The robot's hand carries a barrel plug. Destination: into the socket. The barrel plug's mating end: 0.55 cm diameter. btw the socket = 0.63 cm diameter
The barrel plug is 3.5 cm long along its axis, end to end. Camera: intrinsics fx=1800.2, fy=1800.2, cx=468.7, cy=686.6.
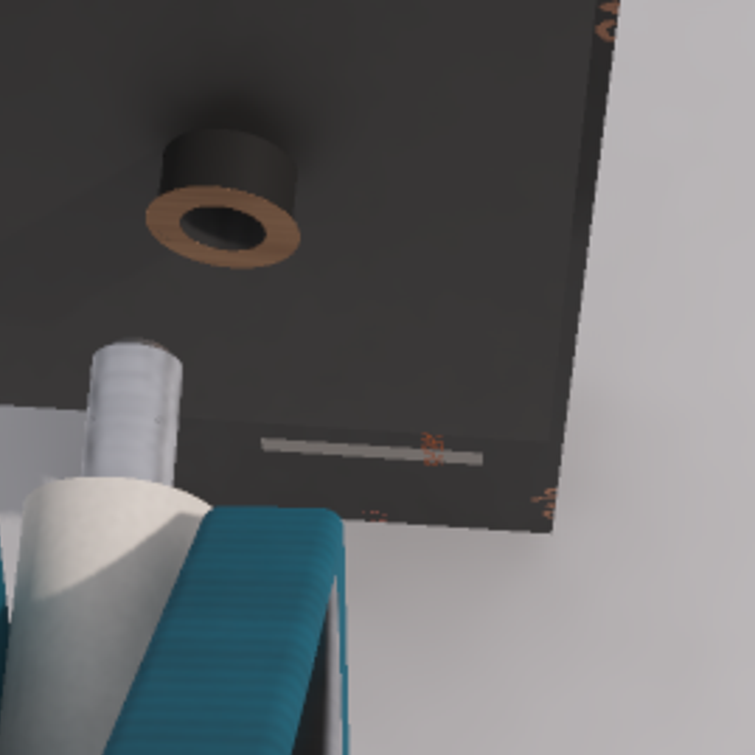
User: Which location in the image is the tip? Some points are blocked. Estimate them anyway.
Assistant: (138, 353)
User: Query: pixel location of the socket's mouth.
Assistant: (223, 228)
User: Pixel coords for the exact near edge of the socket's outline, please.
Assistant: (226, 206)
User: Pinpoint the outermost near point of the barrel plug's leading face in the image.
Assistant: (140, 338)
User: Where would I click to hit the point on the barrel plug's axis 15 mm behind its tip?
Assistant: (117, 579)
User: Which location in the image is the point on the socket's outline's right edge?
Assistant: (266, 235)
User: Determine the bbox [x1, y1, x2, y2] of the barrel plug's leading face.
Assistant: [107, 338, 170, 367]
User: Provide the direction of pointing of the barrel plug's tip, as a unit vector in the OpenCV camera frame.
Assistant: [0.03, -0.95, 0.31]
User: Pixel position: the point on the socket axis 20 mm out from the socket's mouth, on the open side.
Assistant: (191, 484)
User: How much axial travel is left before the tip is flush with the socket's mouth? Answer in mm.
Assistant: 18 mm
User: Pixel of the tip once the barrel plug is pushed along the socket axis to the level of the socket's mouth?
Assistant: (172, 107)
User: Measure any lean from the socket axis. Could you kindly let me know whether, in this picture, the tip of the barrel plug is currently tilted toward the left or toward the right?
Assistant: The tip is tilted toward the left.
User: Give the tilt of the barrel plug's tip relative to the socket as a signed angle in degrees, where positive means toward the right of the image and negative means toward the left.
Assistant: -2°
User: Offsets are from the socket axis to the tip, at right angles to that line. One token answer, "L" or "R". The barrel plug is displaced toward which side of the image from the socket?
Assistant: L
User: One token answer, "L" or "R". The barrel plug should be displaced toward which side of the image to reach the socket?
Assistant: R
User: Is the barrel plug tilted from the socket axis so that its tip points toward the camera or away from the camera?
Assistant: away
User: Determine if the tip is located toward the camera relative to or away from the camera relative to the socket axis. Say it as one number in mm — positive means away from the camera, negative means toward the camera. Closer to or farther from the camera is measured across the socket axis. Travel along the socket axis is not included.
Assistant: -14
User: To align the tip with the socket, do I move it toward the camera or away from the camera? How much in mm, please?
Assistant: 14 mm away
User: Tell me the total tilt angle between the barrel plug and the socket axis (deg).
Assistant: 3
